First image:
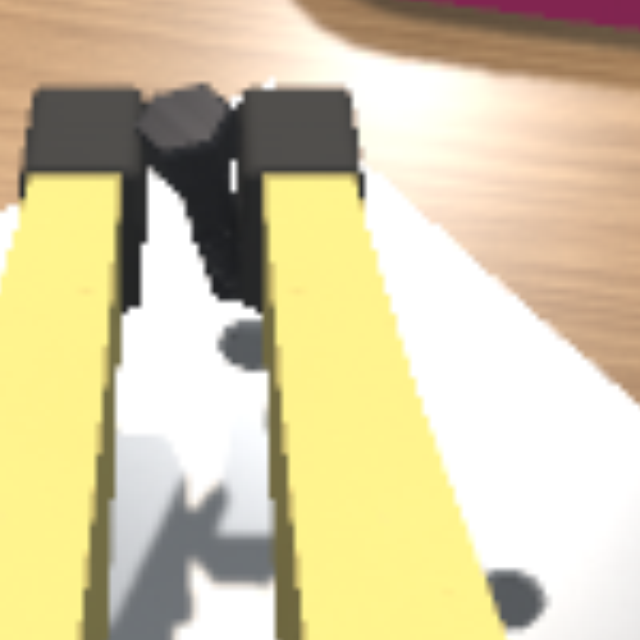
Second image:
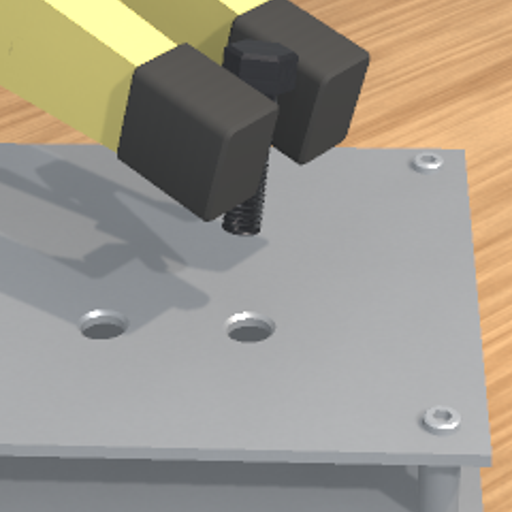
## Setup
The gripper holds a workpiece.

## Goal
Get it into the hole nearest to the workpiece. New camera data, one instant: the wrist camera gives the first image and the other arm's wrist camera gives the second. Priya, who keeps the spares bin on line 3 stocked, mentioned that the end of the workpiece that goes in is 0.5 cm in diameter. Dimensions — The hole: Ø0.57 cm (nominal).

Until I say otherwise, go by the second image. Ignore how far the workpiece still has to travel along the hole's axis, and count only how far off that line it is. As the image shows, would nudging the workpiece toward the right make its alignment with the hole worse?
No
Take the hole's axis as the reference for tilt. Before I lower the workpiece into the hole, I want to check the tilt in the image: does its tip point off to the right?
No
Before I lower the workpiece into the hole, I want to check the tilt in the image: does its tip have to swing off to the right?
Yes
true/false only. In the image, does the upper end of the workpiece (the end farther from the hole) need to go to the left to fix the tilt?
true
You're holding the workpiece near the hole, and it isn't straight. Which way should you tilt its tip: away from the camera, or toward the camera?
away
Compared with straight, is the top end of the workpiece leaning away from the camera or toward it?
Away
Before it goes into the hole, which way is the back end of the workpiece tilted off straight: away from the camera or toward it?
The back end is tilted 11° away from the camera.
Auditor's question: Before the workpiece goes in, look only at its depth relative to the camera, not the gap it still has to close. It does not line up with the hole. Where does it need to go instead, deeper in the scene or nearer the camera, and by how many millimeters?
Nearer the camera, 3 mm
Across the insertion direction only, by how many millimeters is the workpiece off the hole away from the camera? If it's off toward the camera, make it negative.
+3 mm
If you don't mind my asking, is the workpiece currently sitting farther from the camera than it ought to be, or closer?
farther
